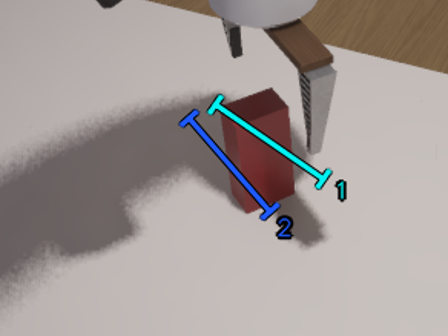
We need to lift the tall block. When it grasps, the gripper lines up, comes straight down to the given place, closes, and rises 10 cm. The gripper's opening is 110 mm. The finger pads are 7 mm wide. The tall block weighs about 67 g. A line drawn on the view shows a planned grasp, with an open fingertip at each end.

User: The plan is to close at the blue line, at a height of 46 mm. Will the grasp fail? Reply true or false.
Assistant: true
